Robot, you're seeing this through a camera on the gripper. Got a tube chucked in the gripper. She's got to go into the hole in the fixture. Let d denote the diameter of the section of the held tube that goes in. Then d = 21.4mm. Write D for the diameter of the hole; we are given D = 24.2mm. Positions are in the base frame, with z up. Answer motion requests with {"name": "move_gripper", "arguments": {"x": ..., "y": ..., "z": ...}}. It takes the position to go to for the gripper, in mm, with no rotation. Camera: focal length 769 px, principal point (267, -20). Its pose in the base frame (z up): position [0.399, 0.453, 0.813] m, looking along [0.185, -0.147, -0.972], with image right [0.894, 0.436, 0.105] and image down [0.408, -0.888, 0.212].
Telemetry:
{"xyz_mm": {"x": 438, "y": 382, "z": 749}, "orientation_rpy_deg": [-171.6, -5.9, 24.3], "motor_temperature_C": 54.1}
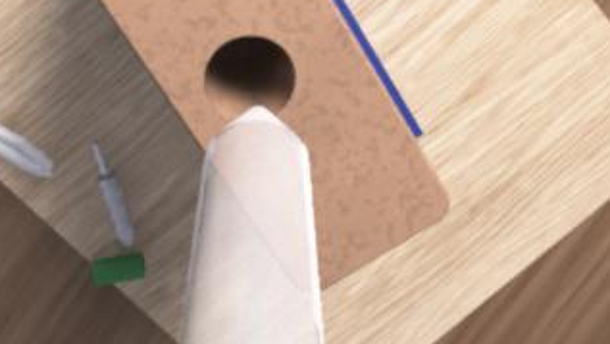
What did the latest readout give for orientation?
[-171.6, -5.9, 24.3]
